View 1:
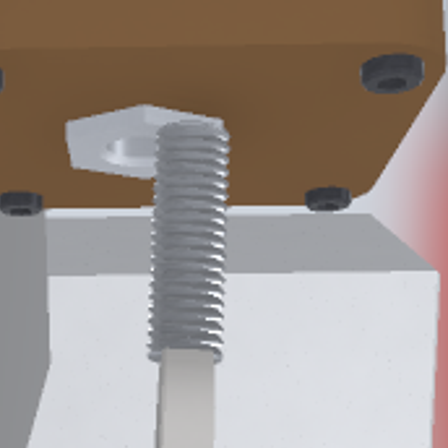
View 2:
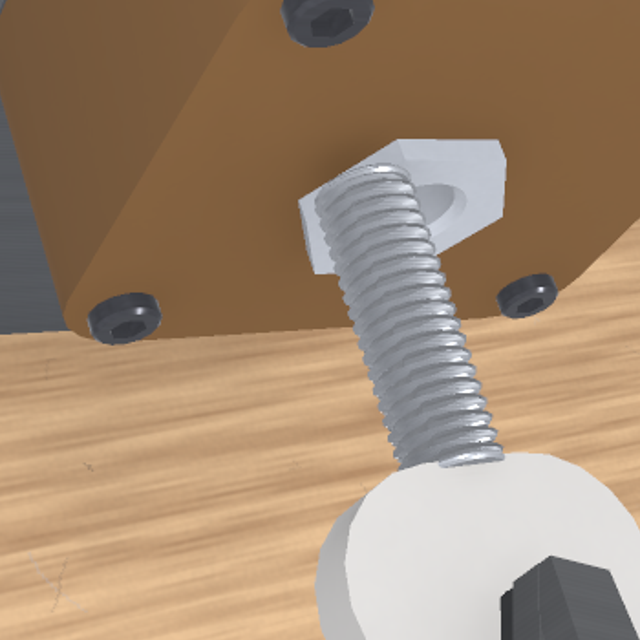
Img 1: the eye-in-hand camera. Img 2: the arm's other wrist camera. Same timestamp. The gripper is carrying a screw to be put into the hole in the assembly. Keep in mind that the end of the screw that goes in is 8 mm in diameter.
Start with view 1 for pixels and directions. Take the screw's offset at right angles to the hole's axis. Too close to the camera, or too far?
Too close.
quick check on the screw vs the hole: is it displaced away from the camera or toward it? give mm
toward the camera, 7 mm
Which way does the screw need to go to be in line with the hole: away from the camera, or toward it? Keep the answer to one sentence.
It needs to go away from the camera.
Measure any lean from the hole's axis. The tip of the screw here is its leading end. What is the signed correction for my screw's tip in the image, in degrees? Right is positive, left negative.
-3°
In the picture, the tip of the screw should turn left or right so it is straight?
left
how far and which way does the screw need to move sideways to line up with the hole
5 mm left
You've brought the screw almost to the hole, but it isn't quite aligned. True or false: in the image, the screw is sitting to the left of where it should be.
False
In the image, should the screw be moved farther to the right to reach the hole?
No
